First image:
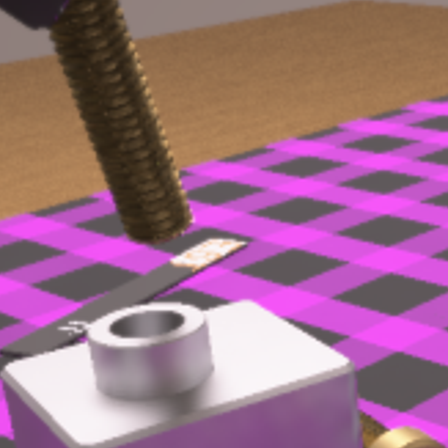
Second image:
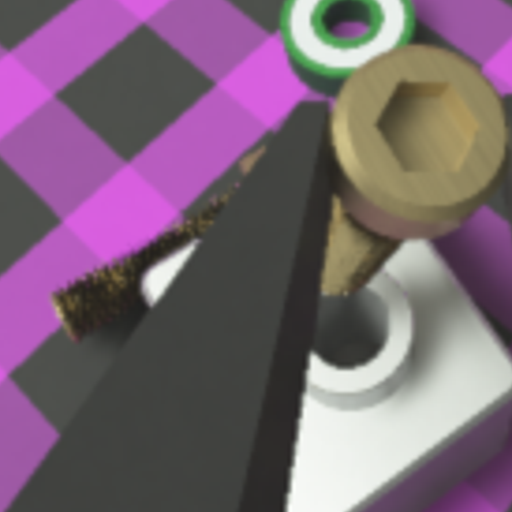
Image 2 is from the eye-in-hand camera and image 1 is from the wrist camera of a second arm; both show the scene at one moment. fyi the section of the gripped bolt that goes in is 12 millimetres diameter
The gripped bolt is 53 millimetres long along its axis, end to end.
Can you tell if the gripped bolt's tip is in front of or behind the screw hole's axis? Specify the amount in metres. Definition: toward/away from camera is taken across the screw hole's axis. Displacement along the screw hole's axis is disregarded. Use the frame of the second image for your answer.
0.0047 m behind
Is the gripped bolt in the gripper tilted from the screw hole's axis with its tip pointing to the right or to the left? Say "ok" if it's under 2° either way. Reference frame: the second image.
Left
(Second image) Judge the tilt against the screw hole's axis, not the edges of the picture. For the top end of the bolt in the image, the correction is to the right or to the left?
left
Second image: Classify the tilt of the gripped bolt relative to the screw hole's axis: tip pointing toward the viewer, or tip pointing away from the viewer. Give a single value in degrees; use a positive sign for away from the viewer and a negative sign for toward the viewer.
10
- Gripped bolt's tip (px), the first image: [160, 227]
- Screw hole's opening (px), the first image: [147, 323]
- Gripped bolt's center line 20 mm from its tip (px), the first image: [122, 123]
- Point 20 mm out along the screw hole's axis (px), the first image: [129, 214]
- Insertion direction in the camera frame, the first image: [0.03, 0.92, 0.39]
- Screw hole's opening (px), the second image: [348, 325]
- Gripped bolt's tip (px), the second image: [339, 254]
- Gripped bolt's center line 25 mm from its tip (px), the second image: [372, 205]
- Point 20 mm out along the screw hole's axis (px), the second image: [338, 281]
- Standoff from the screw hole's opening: 0.0175 m
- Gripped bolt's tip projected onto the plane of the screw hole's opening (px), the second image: [347, 294]
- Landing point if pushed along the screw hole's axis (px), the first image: [175, 321]
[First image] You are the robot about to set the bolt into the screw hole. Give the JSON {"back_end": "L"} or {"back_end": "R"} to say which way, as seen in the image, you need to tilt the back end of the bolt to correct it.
{"back_end": "R"}
